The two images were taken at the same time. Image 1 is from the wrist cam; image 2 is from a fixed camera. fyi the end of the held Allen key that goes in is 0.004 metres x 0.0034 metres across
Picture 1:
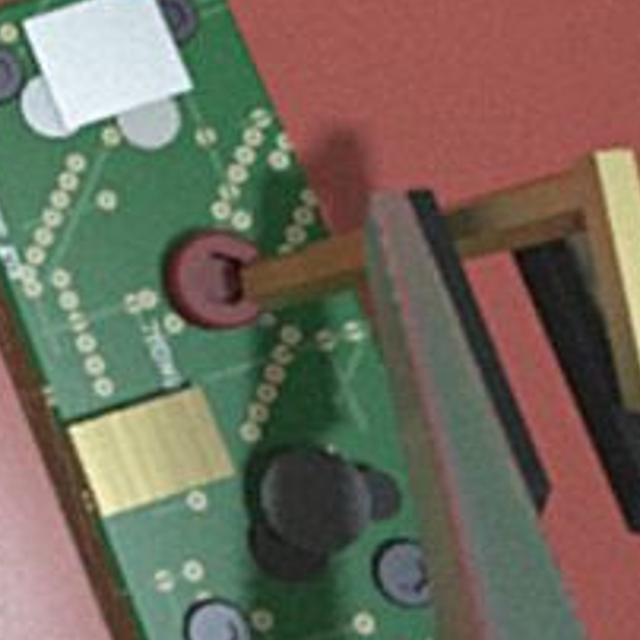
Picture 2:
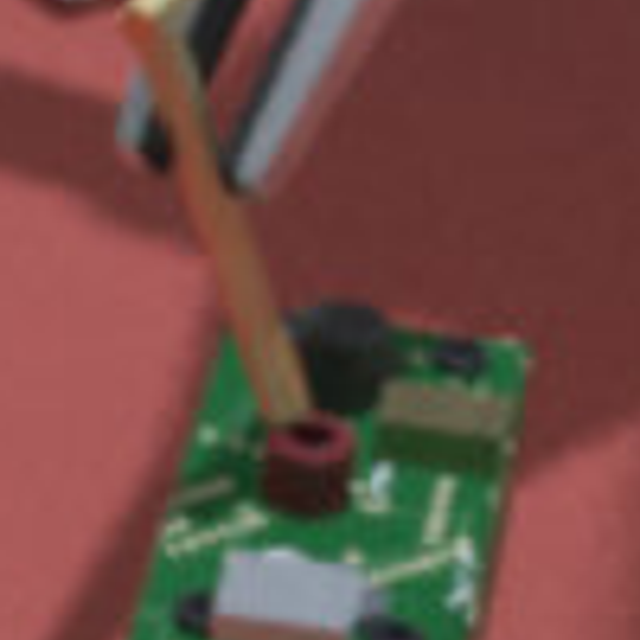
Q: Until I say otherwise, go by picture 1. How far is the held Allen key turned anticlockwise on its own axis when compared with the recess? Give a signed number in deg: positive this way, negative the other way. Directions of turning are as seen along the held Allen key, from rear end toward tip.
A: -18.0
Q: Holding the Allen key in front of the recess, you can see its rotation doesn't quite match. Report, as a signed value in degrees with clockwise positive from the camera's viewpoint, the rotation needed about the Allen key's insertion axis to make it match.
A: -18.0 degrees
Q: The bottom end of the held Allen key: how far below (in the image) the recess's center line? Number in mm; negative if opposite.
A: +1
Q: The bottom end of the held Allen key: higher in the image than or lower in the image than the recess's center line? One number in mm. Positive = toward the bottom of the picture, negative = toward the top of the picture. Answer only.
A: +1
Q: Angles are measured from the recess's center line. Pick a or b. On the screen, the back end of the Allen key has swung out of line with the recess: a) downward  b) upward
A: b
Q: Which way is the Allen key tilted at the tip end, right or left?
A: Left
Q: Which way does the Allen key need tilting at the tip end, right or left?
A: Right
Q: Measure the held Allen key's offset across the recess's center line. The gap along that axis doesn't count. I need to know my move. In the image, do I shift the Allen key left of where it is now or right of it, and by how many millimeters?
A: Left of it, 2 mm
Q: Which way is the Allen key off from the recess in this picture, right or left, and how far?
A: Right, 2 mm
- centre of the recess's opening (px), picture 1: (224, 278)
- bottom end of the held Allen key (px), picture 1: (260, 285)
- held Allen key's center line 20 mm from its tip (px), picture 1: (432, 239)
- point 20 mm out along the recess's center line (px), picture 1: (290, 262)
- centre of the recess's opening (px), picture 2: (312, 434)
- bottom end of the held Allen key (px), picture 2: (288, 414)
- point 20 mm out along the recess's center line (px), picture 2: (333, 218)
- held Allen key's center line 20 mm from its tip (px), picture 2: (214, 201)
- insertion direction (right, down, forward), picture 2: [-0.08, 0.87, 0.49]
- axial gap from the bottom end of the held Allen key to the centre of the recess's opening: 1 mm
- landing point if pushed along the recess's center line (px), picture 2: (287, 422)
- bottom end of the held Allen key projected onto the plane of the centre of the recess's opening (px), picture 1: (258, 286)
